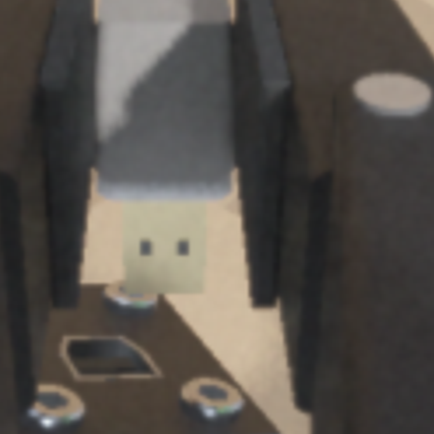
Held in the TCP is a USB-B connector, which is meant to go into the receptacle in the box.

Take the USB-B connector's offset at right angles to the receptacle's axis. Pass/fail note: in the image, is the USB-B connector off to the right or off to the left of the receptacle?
Off to the right

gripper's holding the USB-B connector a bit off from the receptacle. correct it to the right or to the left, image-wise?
to the left

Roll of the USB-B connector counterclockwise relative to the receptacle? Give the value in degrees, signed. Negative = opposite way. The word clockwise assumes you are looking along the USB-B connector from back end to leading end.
-21.7

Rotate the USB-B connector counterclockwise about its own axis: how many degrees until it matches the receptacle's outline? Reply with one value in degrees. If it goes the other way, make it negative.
+21.7

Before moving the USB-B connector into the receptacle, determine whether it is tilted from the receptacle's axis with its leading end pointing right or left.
Right

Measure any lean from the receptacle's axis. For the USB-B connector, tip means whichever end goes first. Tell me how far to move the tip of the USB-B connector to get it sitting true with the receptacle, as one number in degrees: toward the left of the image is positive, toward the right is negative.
9.7°

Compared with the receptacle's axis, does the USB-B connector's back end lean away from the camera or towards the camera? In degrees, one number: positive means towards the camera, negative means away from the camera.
+12.3

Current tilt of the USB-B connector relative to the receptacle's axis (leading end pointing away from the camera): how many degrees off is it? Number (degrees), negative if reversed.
+12.3

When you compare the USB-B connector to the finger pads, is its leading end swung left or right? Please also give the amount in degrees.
0.0°
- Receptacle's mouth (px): (105, 356)
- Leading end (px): (164, 273)
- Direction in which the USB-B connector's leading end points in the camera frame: [0.00, 0.93, 0.36]
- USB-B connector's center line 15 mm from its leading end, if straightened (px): (193, 136)
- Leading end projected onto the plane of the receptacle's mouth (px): (145, 363)
